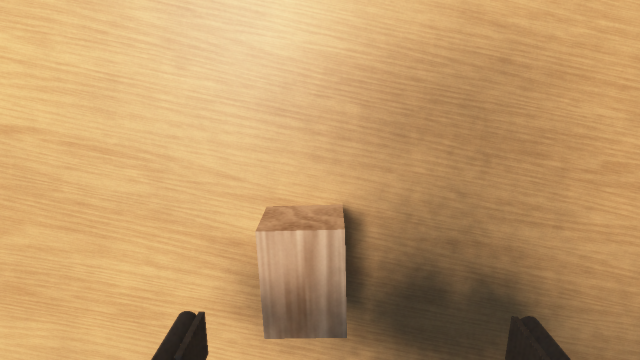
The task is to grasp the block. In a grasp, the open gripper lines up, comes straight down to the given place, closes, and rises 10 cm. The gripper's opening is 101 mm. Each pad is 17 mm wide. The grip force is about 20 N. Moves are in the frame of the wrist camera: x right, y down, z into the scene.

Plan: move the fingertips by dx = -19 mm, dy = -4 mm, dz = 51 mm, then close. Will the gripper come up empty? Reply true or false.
false

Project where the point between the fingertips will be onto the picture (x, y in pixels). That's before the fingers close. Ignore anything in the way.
[304, 282]

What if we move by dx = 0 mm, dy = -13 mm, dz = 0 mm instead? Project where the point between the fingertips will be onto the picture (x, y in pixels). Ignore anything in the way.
[355, 295]

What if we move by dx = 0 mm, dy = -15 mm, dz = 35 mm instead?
[348, 266]
